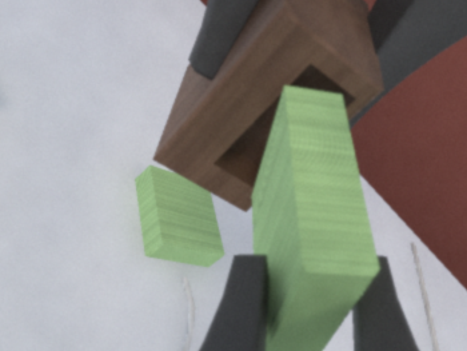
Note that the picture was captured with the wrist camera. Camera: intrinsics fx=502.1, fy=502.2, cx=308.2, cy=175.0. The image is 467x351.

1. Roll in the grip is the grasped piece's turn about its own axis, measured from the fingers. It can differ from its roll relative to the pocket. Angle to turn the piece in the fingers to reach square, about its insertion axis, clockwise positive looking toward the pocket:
-15°

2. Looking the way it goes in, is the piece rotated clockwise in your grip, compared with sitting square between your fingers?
Yes

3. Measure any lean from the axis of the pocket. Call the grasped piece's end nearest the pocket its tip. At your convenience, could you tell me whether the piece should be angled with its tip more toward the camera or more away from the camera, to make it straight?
Away

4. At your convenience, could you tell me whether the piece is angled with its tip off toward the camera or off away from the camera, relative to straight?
Toward

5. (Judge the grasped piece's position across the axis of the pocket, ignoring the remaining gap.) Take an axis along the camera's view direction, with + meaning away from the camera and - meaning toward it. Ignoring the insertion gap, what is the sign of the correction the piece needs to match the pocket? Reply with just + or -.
-

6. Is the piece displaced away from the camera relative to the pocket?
Yes

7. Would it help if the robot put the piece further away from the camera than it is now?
No

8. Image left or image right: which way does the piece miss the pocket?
Image right

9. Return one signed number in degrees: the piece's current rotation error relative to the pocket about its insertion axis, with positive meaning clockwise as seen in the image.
-26

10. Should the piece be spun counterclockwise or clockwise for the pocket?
Clockwise

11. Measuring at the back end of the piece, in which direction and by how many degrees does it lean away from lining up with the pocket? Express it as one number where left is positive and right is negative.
-6°
